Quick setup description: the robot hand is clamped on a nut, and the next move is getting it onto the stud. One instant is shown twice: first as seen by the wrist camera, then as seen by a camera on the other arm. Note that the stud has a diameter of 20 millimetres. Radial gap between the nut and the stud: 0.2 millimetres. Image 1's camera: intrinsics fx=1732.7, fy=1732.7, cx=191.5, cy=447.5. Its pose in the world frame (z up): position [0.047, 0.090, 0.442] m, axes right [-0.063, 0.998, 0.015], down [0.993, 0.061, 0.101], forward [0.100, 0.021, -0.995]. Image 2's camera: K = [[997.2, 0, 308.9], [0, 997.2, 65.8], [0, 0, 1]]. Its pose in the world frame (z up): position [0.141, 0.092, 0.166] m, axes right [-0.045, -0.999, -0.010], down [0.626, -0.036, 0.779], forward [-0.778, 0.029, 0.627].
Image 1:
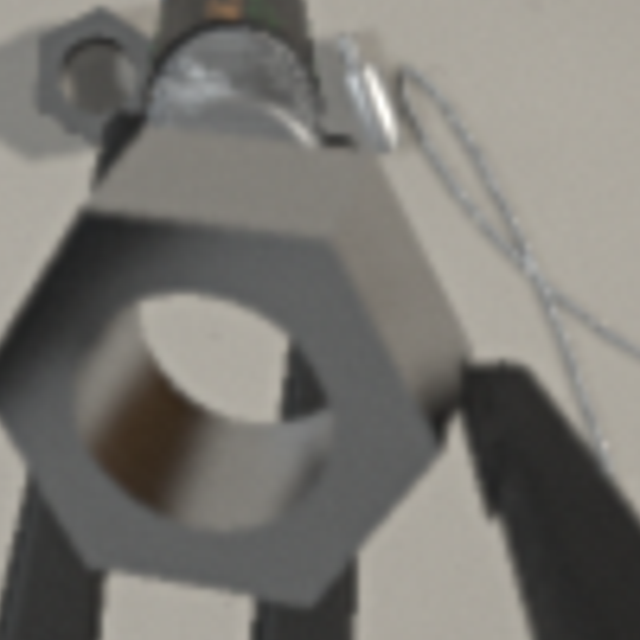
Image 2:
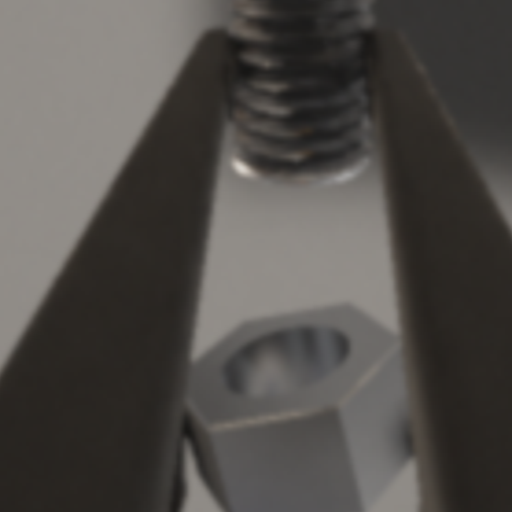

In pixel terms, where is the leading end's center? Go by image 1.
(255,317)

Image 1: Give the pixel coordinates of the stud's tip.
(231,193)

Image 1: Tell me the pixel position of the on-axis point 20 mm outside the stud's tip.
(231,262)

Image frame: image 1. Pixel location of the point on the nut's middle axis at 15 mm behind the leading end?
(207,404)

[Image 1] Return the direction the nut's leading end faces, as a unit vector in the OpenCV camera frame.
[0.27, -0.50, 0.82]

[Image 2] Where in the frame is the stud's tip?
(300,159)

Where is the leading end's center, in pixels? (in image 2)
(285,358)

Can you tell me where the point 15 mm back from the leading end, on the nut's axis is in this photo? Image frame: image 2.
(308,445)

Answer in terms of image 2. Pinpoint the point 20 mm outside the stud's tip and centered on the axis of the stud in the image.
(299,283)

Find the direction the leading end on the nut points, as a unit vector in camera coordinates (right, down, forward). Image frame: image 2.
[-0.23, -0.95, -0.19]

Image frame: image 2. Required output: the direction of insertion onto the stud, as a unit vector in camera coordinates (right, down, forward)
[0.01, -0.95, -0.31]

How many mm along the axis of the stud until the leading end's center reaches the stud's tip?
33.1 mm

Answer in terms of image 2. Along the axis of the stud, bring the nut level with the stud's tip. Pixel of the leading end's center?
(286,158)

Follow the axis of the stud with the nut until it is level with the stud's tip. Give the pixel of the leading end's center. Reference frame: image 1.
(251,193)

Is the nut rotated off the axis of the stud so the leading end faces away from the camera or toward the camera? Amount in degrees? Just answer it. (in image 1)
Toward, 5 degrees

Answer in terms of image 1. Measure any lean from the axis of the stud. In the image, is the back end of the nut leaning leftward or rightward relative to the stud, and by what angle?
Leftward, 15°

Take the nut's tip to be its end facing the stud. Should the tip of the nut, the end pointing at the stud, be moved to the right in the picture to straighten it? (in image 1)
No
